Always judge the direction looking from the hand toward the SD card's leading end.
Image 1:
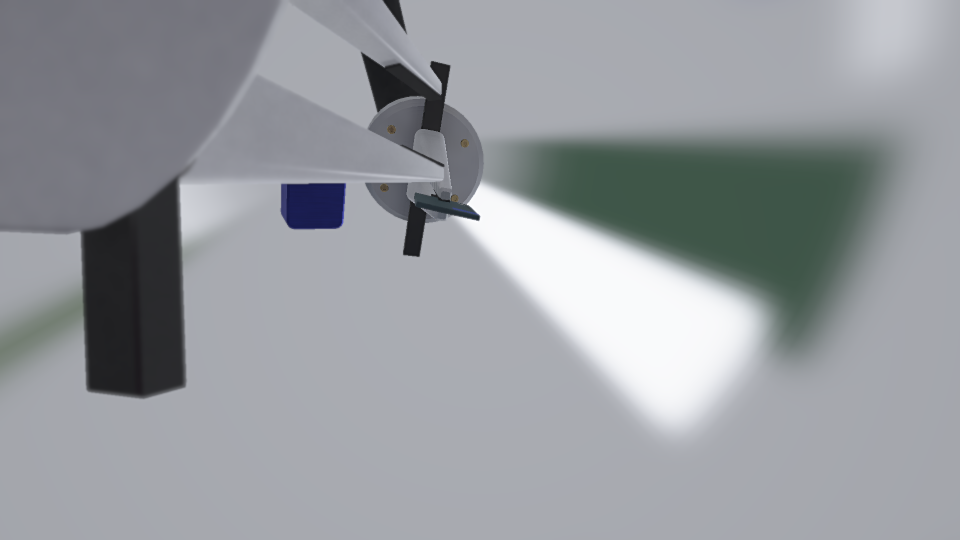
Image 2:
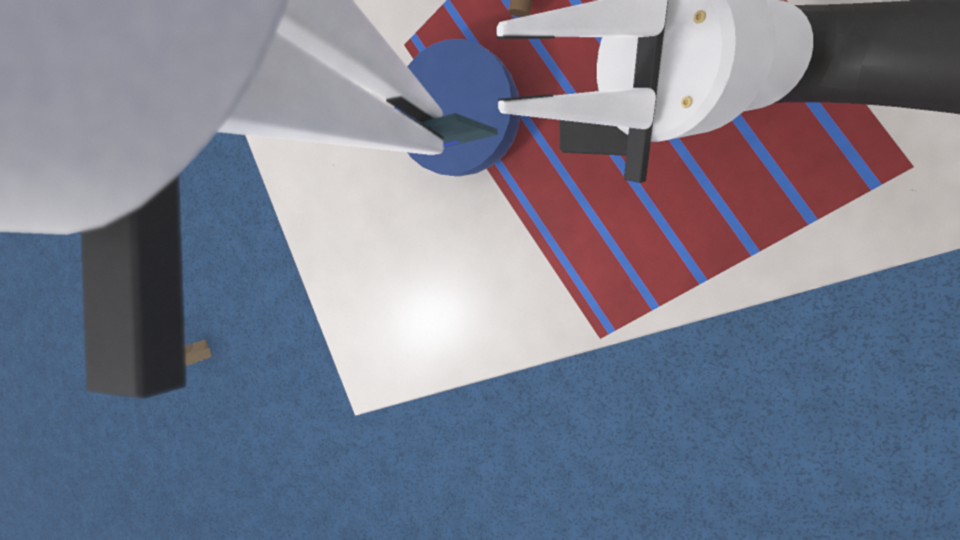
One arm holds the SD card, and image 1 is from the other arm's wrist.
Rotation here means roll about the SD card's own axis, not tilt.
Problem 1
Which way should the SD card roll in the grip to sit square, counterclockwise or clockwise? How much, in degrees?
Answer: clockwise, 4°
